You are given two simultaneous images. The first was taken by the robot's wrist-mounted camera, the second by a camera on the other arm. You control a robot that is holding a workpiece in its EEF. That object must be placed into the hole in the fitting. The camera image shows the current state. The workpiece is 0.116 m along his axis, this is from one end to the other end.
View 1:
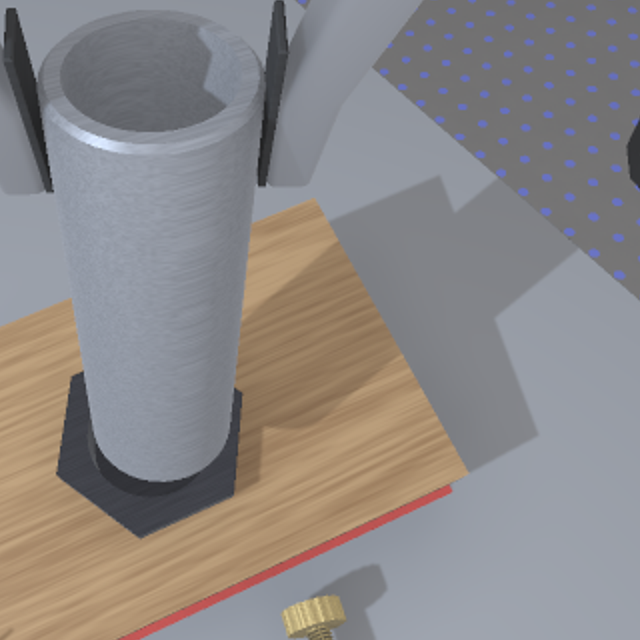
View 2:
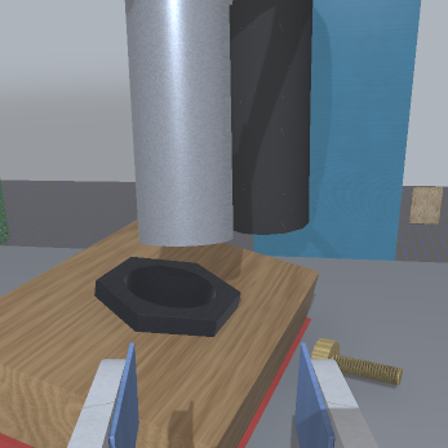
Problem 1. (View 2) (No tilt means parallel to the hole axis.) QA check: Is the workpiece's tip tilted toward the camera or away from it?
The tip is tilted 13° toward the camera.

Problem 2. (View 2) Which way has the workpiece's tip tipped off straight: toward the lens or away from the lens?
Toward the lens, by 13°.

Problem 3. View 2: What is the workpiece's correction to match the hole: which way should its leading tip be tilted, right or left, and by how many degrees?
Left, 12 degrees

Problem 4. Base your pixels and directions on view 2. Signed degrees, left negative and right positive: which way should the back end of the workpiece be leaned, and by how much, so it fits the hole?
+12°

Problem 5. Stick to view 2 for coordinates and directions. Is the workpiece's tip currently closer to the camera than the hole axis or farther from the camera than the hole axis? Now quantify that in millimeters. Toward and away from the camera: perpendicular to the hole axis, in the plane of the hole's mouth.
Farther, 2.5 mm

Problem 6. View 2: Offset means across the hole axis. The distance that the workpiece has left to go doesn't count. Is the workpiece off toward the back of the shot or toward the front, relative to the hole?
Toward the back

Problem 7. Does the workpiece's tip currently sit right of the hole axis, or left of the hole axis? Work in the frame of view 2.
Right

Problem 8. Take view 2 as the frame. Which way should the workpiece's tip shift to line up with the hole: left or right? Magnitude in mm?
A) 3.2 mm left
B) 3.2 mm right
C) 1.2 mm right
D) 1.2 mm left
A
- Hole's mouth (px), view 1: (150, 432)
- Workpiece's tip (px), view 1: (161, 419)
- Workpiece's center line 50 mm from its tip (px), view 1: (158, 310)
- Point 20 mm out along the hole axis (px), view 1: (147, 418)
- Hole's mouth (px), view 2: (170, 285)
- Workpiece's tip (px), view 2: (186, 238)
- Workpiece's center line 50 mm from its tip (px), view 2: (181, 111)
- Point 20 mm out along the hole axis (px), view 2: (177, 242)
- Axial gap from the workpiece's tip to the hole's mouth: 21.2 mm
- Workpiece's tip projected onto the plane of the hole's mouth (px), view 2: (178, 284)
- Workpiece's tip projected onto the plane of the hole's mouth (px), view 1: (163, 434)
